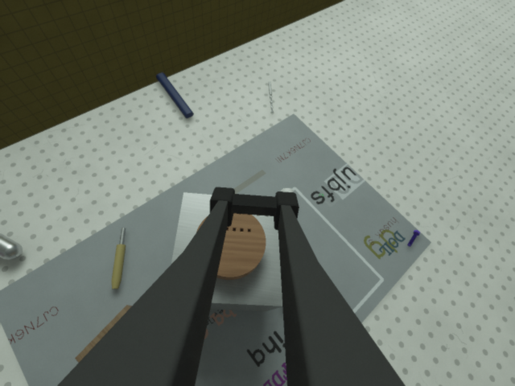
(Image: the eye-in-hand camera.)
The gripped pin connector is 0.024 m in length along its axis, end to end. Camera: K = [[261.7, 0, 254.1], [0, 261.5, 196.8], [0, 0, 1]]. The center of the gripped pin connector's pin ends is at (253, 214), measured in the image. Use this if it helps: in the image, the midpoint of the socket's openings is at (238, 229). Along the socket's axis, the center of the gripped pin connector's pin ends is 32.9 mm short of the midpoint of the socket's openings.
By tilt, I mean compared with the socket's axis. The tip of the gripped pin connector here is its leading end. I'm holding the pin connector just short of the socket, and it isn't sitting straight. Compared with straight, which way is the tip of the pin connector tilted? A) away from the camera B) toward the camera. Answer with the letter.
A

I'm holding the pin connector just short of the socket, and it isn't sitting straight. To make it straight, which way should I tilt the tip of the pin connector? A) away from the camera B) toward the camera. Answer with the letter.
B

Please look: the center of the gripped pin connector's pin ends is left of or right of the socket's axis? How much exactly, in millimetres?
7 mm right
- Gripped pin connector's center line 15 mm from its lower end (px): (254, 206)
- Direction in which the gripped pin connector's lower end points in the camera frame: [-0.03, 0.33, 0.94]
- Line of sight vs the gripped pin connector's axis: 16°
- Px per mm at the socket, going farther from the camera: 1.4
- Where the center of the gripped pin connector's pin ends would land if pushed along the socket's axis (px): (248, 232)
